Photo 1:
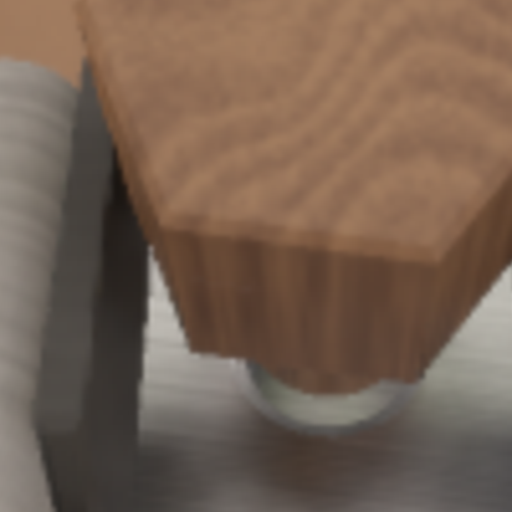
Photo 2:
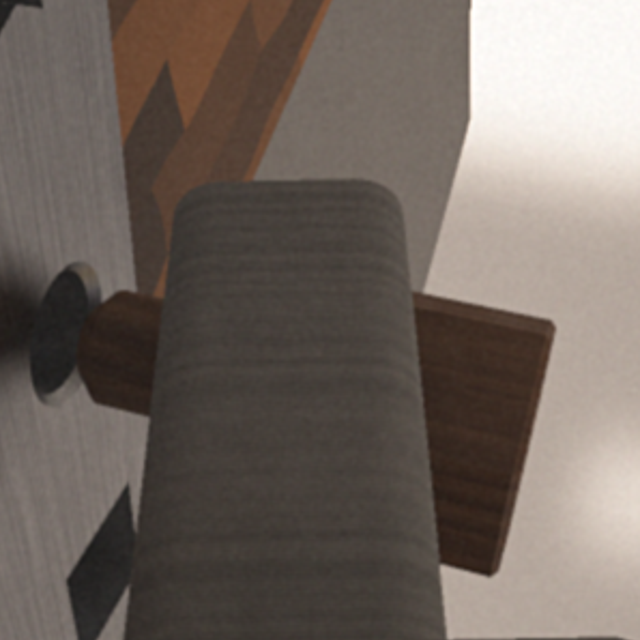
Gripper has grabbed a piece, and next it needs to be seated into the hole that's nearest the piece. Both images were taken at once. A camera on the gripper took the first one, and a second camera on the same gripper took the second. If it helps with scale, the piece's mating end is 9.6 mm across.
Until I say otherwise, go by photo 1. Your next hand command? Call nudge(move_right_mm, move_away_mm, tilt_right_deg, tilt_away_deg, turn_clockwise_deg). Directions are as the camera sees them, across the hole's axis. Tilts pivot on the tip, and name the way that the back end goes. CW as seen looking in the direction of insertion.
nudge(0.0, 0.2, 0, 0, 0)
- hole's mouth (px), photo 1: [329, 336]
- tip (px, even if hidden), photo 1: [330, 326]
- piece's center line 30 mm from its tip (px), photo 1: [331, 95]
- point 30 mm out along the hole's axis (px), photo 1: [328, 115]
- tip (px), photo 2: [94, 343]
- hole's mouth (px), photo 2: [68, 334]
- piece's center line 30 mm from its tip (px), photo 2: [453, 427]
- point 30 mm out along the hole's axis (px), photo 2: [422, 416]
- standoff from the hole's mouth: 2.5 mm
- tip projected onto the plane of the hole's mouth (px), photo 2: [67, 336]
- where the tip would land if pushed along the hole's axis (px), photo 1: [330, 339]

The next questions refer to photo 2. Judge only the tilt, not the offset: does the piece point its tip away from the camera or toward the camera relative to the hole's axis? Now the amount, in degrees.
0°
